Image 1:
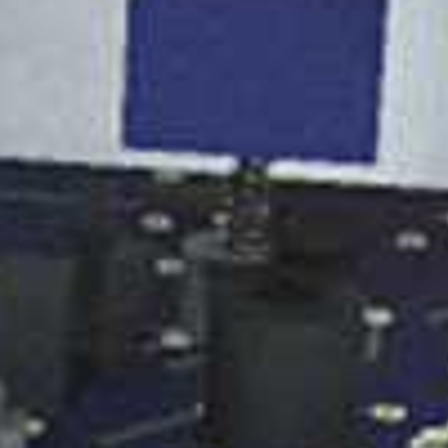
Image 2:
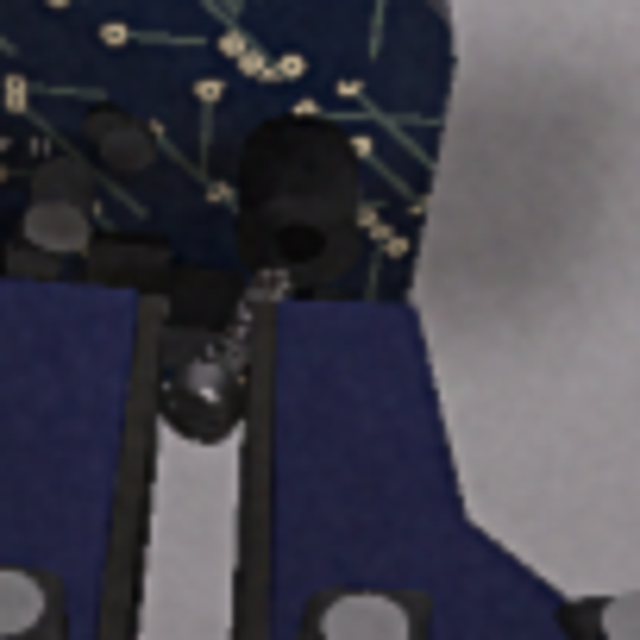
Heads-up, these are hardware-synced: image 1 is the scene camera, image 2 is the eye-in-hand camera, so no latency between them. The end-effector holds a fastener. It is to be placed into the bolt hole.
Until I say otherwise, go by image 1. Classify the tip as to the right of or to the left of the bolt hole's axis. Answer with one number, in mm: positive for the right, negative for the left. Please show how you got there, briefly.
Tip at (240, 257), bolt hole at (286, 293)
Gap along the axis ≈ 1.5 mm
Pushed straight in, it lands at (239, 280)
Its miss has a component of 47.8 px to the left
Scale that way ≈ 16.66 px/mm
Offset = 47.8 / 16.66 = 2.9 mm
=> -2.9
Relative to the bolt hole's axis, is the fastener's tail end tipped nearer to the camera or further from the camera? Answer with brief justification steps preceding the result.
If it were straight, the fastener would be seen about 68° from end-on
It's seen about 87° from end-on
Its tail end leans 87 - 68 = 19° further from the camera, so its tip points nearer to the camera
=> further
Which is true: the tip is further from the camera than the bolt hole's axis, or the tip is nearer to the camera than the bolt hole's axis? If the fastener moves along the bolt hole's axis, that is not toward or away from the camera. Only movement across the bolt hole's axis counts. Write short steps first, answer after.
Image 1: tip at (240, 257), bolt hole at (286, 293)
Image 2: tip at (274, 282), bolt hole at (298, 243)
Let g be the gap along the axis, d the offset away from image 1's camera, and s the offset to the right in image 1
s ≈ -2.9 mm
In image 1 it looks 2.0 mm out along the axis: 0.93 g + 0.37 d = 2.0
In image 2 it looks -1.8 mm across the axis (right is positive): -1.0 d + 0.04 s = -1.8
Solving: g = 1.5 mm, d = 1.7 mm
=> further
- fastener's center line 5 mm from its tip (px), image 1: (251, 174)
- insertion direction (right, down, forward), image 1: [-0.06, 0.92, 0.39]
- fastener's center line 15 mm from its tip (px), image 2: (202, 405)
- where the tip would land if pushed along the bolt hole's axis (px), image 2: (275, 269)
